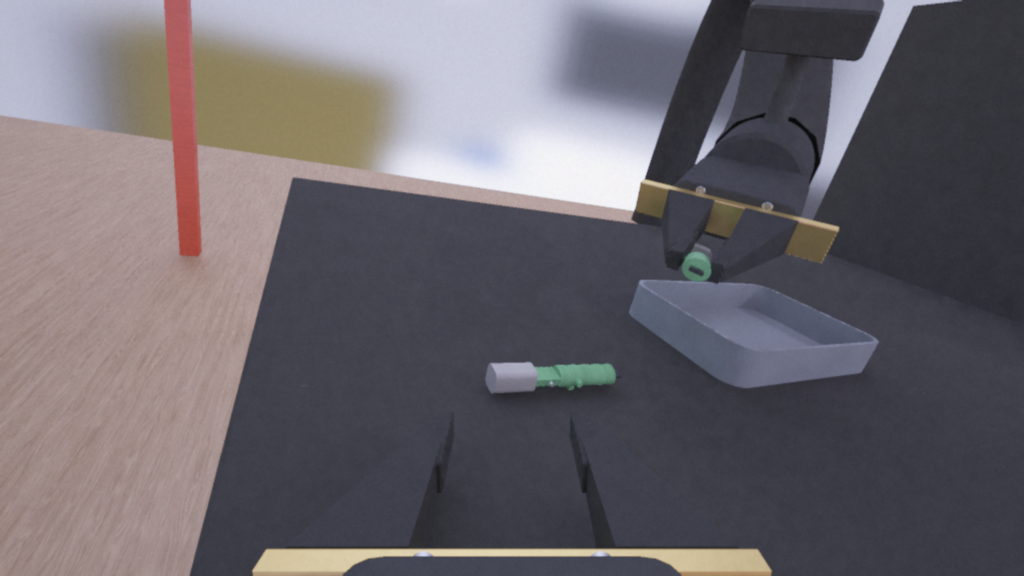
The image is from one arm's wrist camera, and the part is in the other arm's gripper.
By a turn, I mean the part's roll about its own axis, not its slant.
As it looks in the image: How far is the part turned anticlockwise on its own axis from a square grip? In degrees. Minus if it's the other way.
-7
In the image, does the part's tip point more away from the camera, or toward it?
Toward
